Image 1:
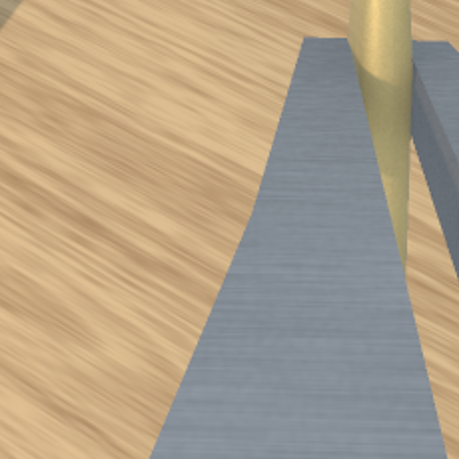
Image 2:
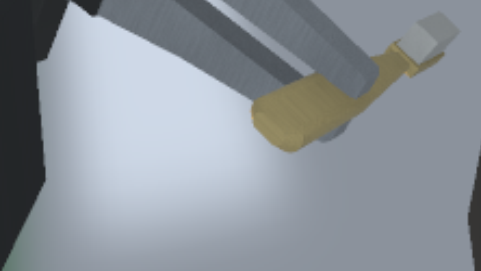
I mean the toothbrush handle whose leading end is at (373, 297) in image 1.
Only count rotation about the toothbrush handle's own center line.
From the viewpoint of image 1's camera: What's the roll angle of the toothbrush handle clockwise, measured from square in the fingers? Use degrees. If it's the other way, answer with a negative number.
-8.2

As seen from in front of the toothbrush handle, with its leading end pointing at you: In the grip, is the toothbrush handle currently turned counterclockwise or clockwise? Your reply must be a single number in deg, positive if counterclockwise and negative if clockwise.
-8.2

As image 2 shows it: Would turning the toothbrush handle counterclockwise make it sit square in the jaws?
yes
